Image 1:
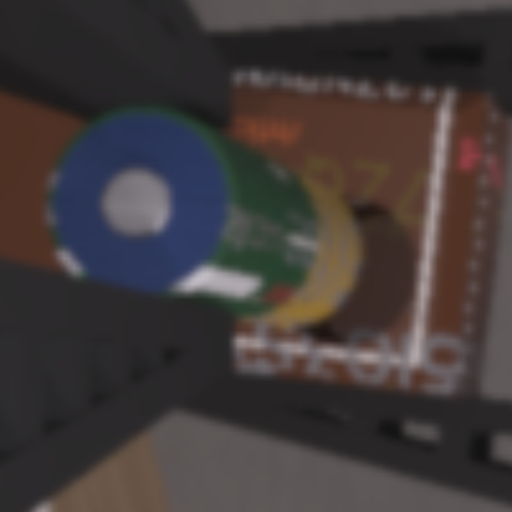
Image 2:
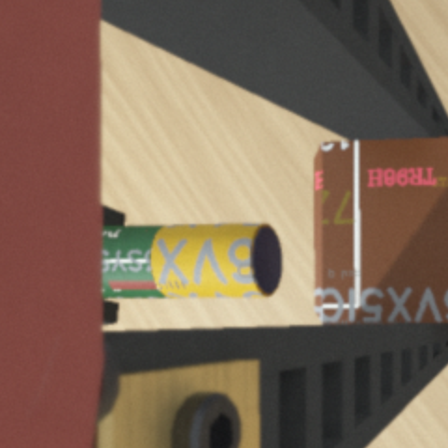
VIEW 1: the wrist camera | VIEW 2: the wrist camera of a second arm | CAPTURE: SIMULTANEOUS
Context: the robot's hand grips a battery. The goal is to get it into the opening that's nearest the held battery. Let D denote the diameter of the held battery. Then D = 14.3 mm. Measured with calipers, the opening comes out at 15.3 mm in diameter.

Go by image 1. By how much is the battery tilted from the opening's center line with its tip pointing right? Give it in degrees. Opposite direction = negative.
0.0

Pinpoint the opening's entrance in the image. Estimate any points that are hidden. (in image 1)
(343, 271)

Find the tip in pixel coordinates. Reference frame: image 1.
(288, 251)

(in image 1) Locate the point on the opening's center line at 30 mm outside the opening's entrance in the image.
(279, 250)

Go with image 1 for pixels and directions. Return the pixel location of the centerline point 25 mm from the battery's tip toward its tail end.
(224, 231)

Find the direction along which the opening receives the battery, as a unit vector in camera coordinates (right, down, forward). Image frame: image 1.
[0.20, -0.01, 0.98]

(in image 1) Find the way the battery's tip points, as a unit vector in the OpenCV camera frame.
[0.20, -0.01, 0.98]

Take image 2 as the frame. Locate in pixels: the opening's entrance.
(334, 261)

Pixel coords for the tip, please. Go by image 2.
(268, 260)

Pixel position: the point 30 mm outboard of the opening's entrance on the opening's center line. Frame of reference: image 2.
(182, 263)

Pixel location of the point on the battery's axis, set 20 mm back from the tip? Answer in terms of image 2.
(170, 261)

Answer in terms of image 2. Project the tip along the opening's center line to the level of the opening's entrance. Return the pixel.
(339, 259)

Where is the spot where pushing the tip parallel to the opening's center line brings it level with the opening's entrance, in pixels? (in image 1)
(316, 261)

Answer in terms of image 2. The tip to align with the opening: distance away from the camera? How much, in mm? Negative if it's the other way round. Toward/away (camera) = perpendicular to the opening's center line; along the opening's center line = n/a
-2.8
